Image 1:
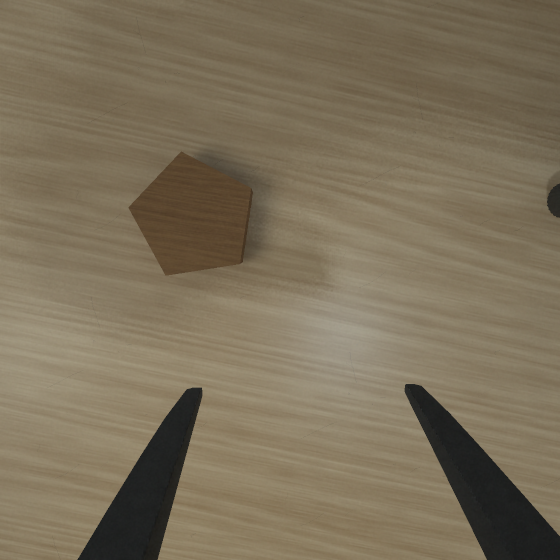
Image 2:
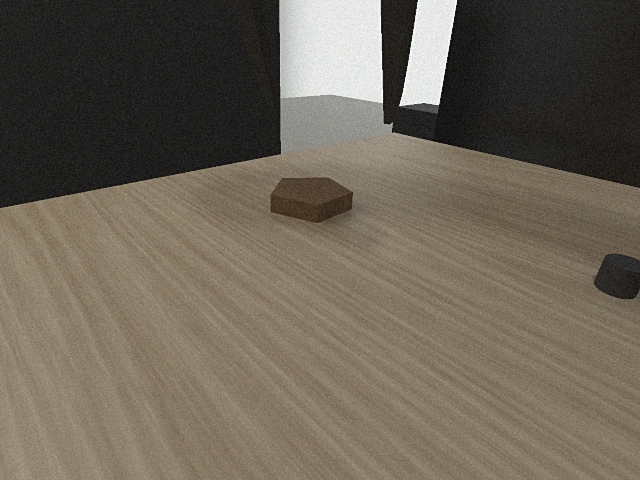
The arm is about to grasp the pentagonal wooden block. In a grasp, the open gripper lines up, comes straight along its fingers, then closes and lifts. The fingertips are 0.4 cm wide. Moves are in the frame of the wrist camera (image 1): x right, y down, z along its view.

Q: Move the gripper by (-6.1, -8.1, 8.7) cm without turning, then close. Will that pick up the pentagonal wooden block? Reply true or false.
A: true
